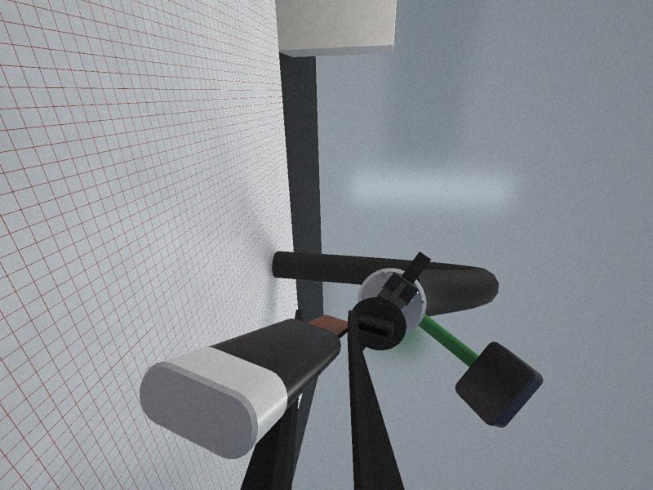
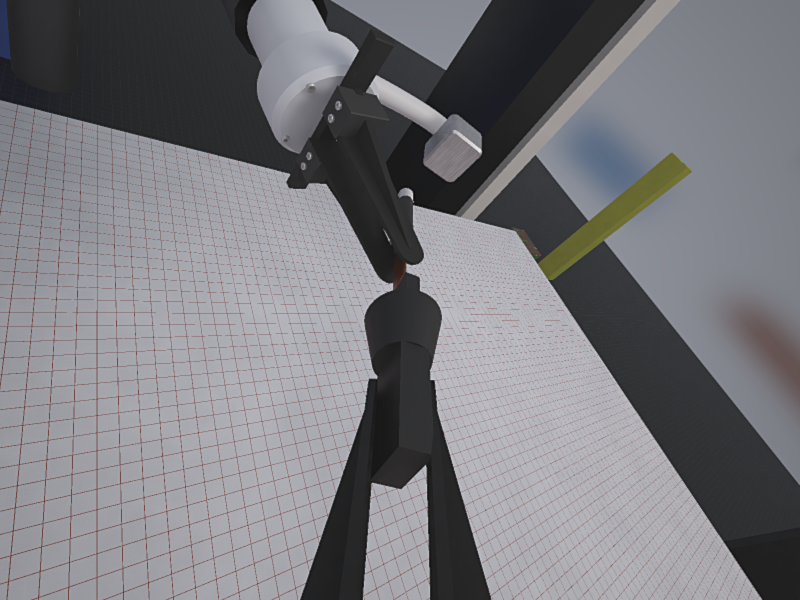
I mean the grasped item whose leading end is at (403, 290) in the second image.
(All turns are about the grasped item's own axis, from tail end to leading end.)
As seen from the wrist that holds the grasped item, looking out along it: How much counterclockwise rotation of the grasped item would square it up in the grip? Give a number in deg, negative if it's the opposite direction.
+23
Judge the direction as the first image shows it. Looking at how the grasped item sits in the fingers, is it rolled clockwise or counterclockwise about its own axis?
Counterclockwise
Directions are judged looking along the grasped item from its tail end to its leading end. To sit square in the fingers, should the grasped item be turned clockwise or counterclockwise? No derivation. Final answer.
Counterclockwise
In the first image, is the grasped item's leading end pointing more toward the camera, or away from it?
Toward
